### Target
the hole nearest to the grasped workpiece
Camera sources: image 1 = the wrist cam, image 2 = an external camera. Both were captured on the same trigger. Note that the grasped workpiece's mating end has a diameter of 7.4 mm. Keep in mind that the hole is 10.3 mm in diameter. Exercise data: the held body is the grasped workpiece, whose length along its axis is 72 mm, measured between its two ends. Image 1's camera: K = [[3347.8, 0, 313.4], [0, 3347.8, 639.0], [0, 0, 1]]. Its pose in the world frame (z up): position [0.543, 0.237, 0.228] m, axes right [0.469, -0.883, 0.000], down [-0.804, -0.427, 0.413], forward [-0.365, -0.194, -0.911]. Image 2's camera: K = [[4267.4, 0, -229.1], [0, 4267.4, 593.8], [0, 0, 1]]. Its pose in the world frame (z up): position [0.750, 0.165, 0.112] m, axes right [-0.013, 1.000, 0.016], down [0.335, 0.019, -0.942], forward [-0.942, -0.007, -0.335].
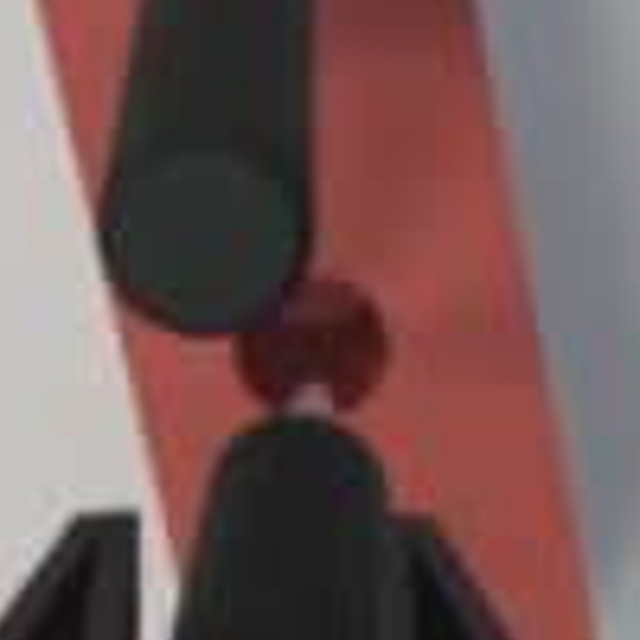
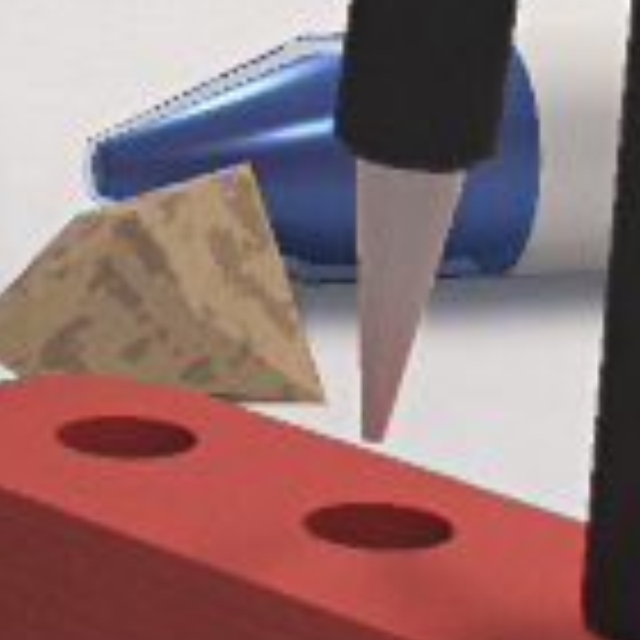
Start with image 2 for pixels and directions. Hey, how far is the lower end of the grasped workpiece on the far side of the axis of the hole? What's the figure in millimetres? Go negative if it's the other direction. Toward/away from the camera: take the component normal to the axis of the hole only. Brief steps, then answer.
Image 2: leading end at (372, 439), hole at (378, 526)
Image 1: leading end at (315, 393), hole at (310, 348)
Let g be the gap along the axis, d the offset away from image 2's camera, and s the offset to the right in image 2
s ≈ -0.8 mm
In image 2 it looks 5.7 mm out along the axis: 0.95 g + 0.31 d = 5.7
In image 1 it looks 2.8 mm out along the axis: 0.33 g + 0.76 d - 0.55 s = 2.8
Solving: g = 5.8 mm, d = 0.6 mm
So: 0.6
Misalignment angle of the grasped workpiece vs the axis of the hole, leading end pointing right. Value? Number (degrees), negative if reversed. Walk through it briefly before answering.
Leading end at (372, 439)
20 mm back along its center line: (413, 149)
If it were straight, that would be at (391, 146)
The difference has a component of 21.4 px right
At about 15.52 px/mm, that's 21.4 / 15.52 = 1.4 mm
Its rear end leans asin(1.4 / 20) = 4° that way, so its leading end points left
So: -4
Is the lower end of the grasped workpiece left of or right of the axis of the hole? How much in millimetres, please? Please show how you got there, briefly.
Leading end at (372, 439), hole at (378, 526)
Gap along the axis ≈ 5.9 mm
Pushed straight in, it lands at (366, 523)
Its miss has a component of 11.8 px left
Scale that way ≈ 15.06 px/mm
Offset = 11.8 / 15.06 = 0.8 mm
So: 0.8 mm left
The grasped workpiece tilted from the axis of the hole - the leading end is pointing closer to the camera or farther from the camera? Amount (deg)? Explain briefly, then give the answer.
If it were straight, the grasped workpiece would be seen about 73° from end-on
It's seen about 72° from end-on
Its rear end leans 73 - 72 = 1° closer to the camera, so its leading end points farther from the camera
So: 1° farther
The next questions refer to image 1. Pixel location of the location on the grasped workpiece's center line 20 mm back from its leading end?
(298, 496)
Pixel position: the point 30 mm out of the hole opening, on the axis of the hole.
(310, 525)
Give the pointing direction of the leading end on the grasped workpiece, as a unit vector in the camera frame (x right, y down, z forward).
[0.05, -0.37, 0.93]
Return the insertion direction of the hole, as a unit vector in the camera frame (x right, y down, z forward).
[0.00, -0.41, 0.91]
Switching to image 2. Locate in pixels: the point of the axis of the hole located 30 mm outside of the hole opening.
(408, 86)
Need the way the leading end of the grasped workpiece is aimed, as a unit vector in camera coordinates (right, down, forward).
[-0.08, 0.93, 0.35]
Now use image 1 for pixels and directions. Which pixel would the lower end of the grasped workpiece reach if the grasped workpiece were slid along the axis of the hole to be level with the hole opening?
(315, 362)
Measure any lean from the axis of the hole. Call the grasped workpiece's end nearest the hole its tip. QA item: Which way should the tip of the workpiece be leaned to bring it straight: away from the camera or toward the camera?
The tip should be leaned 3° toward the camera.
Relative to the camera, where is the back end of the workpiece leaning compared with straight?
Toward the camera
